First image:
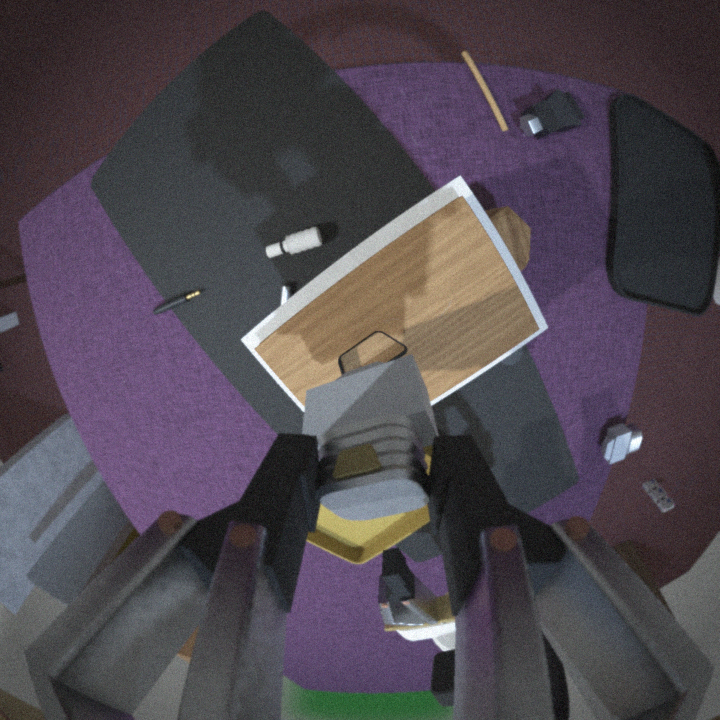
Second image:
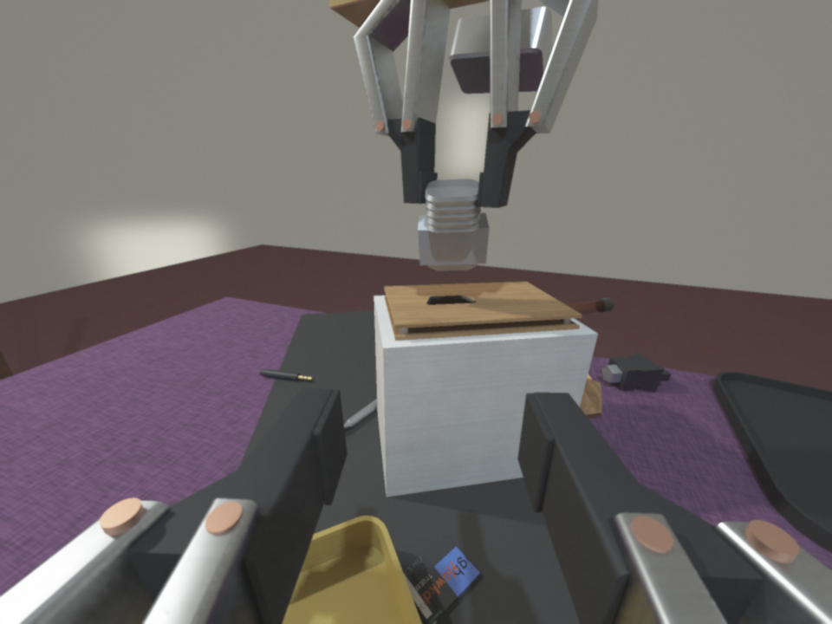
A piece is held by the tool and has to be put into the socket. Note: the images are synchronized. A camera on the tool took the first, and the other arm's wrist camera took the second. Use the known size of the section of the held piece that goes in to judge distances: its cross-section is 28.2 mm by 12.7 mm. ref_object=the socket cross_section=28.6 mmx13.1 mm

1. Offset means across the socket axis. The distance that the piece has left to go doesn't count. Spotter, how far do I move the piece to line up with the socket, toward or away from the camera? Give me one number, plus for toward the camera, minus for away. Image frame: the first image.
-1.6 mm
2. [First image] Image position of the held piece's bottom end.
[366, 375]
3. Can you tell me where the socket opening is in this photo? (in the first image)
[368, 357]
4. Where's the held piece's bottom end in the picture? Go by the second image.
[452, 266]
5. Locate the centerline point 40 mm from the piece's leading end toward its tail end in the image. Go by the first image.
[374, 480]
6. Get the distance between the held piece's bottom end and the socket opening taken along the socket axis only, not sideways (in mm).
20.4 mm
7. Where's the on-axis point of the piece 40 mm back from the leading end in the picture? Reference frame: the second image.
[453, 200]
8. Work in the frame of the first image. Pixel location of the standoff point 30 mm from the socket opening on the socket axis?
[365, 392]
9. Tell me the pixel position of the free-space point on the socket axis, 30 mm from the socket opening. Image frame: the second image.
[452, 250]
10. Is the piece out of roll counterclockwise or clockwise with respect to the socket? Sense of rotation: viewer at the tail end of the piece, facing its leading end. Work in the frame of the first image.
Clockwise
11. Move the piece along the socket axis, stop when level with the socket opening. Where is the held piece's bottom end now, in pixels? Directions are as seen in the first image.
[367, 354]
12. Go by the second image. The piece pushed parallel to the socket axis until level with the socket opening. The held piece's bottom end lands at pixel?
[450, 298]
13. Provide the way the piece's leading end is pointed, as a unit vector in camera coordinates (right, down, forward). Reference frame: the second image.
[0.06, 0.74, 0.67]
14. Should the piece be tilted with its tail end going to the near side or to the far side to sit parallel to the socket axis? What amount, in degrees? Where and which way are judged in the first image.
Near side, 19.9 deg
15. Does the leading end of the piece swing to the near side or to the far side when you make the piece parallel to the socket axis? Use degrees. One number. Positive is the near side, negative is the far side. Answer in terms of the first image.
-19.9
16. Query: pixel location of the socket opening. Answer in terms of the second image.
[449, 299]
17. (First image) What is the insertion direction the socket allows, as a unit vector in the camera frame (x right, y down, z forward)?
[0.05, -0.37, 0.93]
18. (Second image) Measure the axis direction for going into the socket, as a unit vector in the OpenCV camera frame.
[-0.02, 0.93, 0.37]
